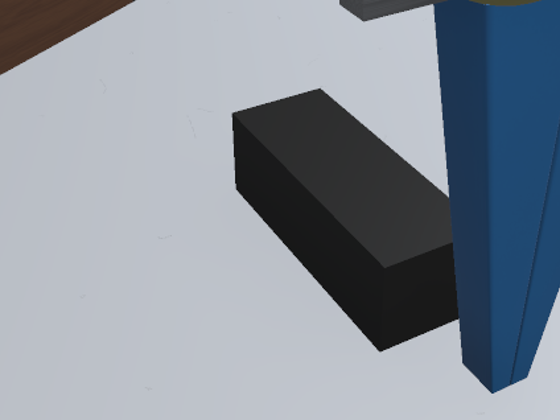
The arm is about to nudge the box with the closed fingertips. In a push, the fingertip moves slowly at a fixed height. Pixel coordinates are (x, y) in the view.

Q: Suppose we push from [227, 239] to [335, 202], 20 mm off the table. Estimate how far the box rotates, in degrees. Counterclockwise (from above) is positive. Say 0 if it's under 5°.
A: 0
